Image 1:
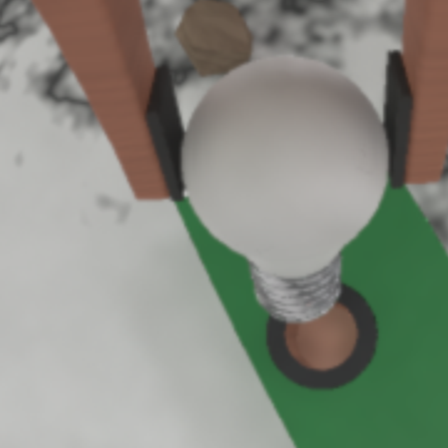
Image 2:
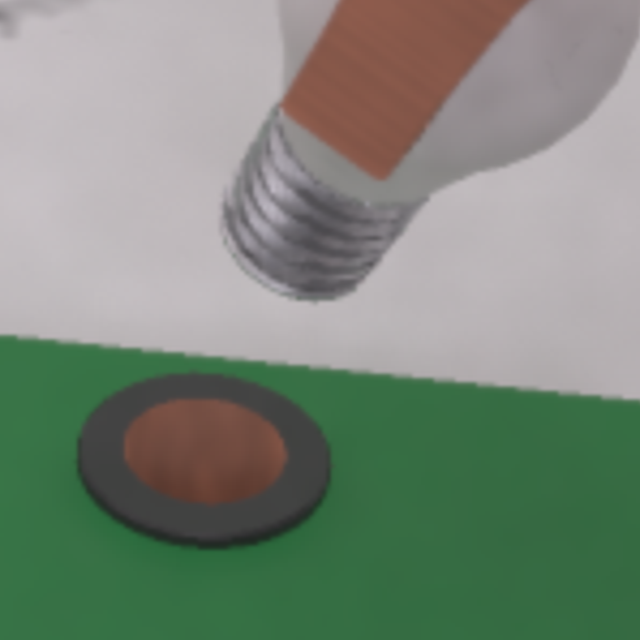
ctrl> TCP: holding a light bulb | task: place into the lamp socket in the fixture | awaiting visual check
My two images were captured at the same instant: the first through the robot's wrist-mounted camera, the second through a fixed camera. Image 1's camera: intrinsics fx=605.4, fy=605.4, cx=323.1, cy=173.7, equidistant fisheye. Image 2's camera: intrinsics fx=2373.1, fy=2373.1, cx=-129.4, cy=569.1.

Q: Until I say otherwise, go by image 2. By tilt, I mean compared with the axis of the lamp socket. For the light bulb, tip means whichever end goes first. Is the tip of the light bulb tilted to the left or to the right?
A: The tip is tilted to the left.
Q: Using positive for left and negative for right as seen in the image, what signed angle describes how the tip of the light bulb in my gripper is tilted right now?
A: 18°
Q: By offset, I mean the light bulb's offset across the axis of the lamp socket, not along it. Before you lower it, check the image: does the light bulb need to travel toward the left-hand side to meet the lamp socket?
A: Yes
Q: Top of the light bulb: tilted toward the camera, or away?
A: Toward
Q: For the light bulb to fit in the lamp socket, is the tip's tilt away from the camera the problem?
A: Yes
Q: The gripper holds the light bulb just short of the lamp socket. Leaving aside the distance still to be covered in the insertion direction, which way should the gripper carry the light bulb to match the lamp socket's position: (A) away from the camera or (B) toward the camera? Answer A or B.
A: A
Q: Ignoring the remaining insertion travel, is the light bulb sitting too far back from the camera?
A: No.
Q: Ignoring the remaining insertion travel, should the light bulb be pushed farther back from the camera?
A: Yes.
